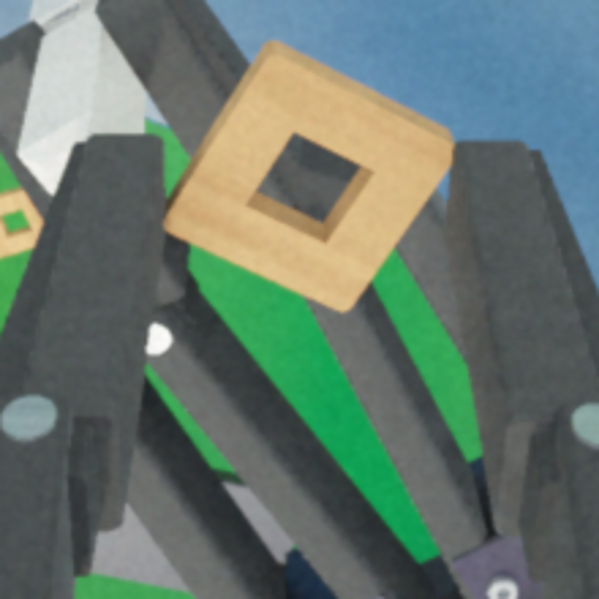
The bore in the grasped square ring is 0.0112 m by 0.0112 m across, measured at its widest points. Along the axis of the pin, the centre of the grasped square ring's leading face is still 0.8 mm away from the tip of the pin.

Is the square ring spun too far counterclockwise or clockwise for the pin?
Counterclockwise
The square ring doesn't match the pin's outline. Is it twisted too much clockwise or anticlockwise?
anticlockwise
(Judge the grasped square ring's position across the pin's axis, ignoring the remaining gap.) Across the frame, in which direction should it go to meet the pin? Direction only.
left
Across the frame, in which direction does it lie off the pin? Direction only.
right
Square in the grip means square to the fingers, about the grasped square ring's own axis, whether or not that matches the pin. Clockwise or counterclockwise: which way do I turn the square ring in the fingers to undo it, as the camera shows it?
counterclockwise
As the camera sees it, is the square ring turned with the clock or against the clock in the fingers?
with
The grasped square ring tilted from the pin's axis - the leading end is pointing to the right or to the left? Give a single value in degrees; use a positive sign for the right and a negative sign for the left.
1.3
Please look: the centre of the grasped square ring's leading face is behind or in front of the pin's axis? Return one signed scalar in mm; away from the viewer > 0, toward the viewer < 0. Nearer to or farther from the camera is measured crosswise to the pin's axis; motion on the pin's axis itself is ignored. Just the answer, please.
0.6
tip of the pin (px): (79, 172)
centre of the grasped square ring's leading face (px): (307, 169)
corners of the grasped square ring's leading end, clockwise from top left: (269, 35), (454, 131), (342, 292), (160, 207)
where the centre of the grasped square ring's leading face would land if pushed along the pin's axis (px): (306, 165)
